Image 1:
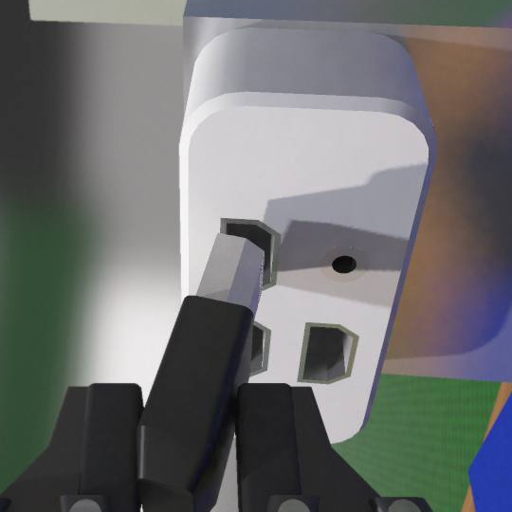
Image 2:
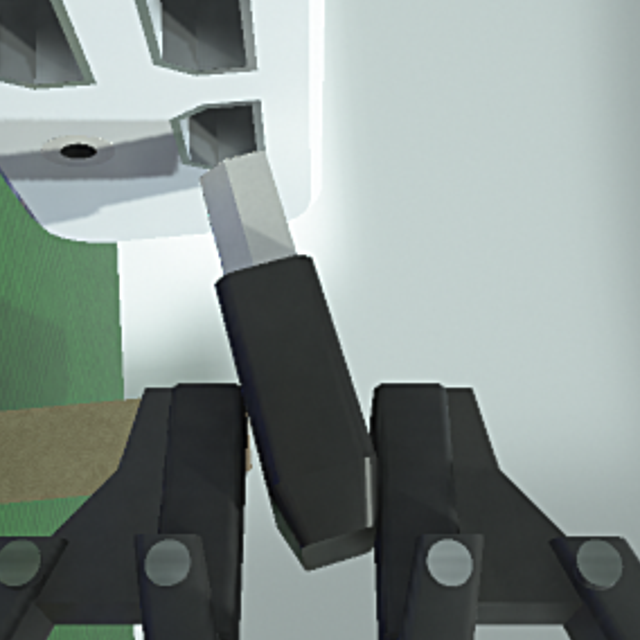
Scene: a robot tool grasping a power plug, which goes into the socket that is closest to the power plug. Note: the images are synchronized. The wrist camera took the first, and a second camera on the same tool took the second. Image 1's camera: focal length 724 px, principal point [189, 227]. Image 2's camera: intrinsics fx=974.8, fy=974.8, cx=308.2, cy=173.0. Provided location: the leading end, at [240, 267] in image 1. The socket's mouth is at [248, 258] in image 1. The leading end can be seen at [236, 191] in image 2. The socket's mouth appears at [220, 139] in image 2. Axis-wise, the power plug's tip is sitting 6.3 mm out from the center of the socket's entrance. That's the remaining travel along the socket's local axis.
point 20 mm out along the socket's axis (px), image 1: [245, 334]
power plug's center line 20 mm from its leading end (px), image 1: [213, 353]
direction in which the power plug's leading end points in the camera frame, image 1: [0.27, -0.71, 0.65]
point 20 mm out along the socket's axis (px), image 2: [229, 282]
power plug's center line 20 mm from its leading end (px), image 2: [275, 325]
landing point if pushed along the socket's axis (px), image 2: [233, 149]
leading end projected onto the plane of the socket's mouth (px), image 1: [241, 245]
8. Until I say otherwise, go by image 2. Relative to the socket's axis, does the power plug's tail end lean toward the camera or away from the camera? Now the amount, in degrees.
toward, 8°
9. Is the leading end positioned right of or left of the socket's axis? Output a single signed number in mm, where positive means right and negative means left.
1.7
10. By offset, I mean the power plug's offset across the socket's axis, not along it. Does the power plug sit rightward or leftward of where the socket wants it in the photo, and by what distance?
Rightward, 1.7 mm
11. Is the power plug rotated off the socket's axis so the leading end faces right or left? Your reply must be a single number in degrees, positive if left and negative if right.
10
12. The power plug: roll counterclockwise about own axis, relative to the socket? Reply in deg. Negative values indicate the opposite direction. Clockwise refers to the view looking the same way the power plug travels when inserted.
0
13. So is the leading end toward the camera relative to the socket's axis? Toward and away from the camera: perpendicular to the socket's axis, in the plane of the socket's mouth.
no
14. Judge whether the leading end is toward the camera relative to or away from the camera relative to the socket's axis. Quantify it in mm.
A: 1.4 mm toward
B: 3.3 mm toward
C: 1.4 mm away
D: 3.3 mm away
D
